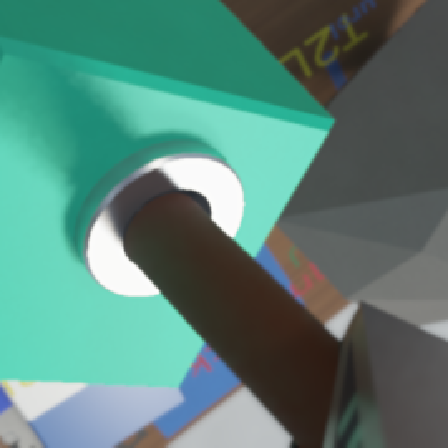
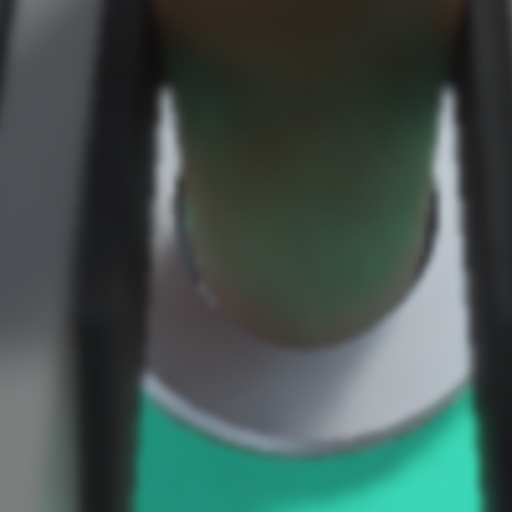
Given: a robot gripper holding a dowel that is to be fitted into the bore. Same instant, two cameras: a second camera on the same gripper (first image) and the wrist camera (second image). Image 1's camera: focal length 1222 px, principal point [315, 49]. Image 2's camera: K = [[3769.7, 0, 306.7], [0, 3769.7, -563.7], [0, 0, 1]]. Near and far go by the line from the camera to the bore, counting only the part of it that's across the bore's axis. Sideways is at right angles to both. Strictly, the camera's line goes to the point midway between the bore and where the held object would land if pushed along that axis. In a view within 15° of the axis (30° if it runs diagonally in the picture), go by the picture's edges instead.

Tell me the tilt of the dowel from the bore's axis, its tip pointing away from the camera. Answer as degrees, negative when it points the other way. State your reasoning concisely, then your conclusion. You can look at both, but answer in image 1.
Tip at [163, 231]
20 mm back along its center line: [281, 352]
If it were straight, that would be at [263, 375]
The difference has a component of 6.2 px toward the camera
At about 7.0 px/mm, that's 6.2 / 7.0 = 0.9 mm
Its tail end leans asin(0.9 / 20) = 3° that way, so its tip points away from the camera
Final answer: 3
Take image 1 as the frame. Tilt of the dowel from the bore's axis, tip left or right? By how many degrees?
left, 7°
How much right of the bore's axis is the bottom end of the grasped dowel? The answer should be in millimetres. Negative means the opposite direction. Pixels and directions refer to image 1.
-0.5
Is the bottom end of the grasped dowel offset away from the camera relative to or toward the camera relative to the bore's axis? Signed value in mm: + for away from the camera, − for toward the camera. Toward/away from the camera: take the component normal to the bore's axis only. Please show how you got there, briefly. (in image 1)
Tip at [163, 231], bore at [168, 229]
Gap along the axis ≈ 0.6 mm
Pushed straight in, it lands at [160, 227]
Its miss has a component of 6.2 px toward the camera
Scale that way ≈ 7.13 px/mm
Offset = 6.2 / 7.13 = 0.9 mm
Final answer: -0.9
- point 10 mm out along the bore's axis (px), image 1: [215, 295]
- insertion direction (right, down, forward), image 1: [-0.51, -0.50, 0.70]
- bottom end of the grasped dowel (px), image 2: [307, 232]
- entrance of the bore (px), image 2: [307, 206]
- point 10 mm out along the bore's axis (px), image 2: [343, 157]
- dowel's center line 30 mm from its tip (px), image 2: [307, 33]
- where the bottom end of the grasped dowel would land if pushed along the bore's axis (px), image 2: [305, 234]
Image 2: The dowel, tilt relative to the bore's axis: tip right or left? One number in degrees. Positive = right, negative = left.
7
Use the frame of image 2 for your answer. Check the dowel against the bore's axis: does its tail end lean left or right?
left
